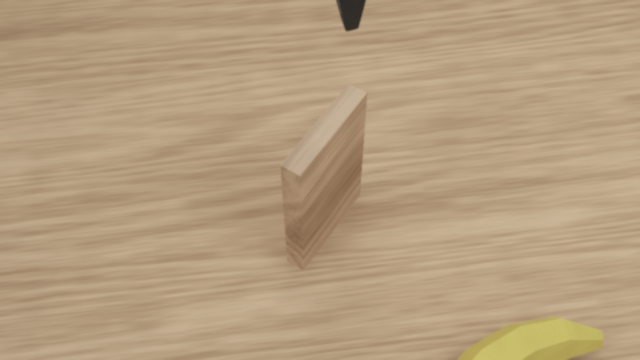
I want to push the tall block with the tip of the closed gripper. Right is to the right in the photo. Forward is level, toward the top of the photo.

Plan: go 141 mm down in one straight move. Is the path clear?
No.
